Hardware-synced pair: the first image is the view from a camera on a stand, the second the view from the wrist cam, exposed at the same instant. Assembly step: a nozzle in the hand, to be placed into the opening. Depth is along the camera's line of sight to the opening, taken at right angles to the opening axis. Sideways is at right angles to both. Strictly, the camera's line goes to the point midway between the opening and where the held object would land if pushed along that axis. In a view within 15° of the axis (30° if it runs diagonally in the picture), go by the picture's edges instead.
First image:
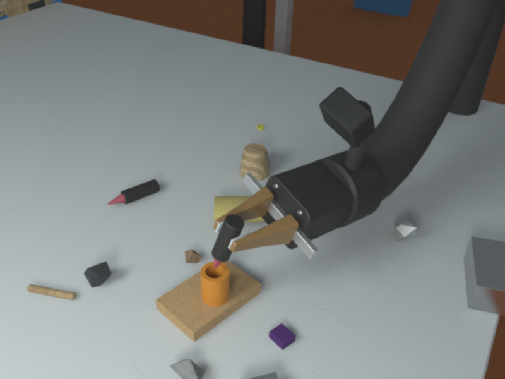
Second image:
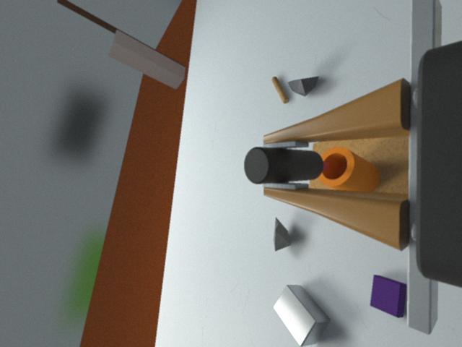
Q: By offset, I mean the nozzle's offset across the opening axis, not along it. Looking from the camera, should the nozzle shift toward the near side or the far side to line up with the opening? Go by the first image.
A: Far side

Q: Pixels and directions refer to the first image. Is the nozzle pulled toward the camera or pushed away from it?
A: pulled

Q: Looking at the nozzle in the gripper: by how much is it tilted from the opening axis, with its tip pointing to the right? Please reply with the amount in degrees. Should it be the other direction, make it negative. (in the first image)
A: -15

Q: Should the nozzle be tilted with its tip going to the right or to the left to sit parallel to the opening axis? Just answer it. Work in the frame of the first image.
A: Right

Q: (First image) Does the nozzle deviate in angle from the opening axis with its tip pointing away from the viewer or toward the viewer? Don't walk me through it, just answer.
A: Away

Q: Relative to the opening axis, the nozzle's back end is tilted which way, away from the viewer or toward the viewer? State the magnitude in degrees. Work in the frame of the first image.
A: Toward, 10°
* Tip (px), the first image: [215, 267]
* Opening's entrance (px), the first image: [215, 271]
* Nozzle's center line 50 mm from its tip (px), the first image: [230, 232]
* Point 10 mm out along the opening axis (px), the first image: [214, 263]
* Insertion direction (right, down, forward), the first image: [-0.03, 0.81, 0.58]
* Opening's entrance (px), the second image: [333, 166]
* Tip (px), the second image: [327, 165]
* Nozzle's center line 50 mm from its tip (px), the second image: [276, 165]
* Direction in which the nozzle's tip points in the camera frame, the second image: [0.75, -0.02, 0.67]
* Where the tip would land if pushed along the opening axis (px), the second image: [332, 167]
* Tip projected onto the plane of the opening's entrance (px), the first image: [215, 272]
